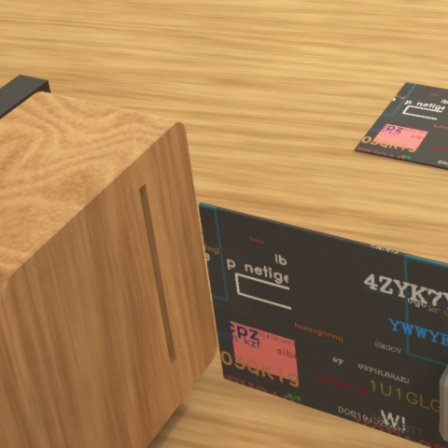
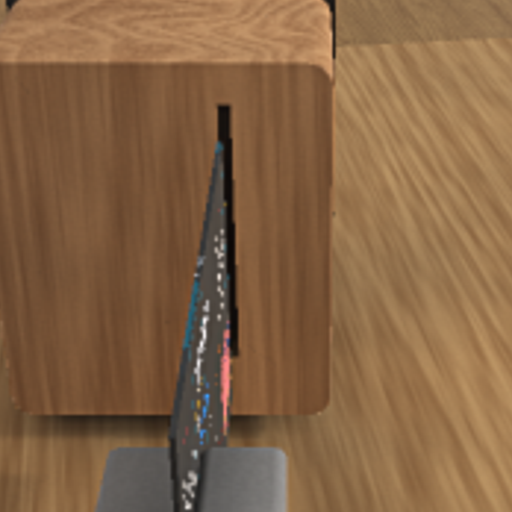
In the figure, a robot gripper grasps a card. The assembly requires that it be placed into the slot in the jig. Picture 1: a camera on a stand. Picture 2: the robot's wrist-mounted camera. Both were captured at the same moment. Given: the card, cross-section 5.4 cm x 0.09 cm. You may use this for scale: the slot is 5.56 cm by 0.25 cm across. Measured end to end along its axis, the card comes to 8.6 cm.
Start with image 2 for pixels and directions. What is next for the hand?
It's lined up and straight, so slide it straight in.
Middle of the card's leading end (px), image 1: (212, 294)
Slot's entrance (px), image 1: (158, 279)
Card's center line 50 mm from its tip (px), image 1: (408, 352)
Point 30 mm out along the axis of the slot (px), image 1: (265, 310)
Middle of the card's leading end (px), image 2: (225, 276)
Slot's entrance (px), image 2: (228, 238)
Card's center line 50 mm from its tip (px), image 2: (205, 438)
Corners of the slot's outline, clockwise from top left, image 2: (216, 104), (230, 104), (239, 357), (227, 357)
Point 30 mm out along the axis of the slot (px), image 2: (219, 317)
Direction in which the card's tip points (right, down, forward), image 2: [0.00, -0.51, 0.86]
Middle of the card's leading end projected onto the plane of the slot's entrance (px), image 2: (229, 239)
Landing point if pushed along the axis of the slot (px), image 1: (159, 279)
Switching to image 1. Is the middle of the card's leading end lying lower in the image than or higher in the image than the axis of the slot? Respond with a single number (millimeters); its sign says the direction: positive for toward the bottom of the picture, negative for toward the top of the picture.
0.0
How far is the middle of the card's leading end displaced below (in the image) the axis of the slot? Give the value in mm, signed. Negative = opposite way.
0.0
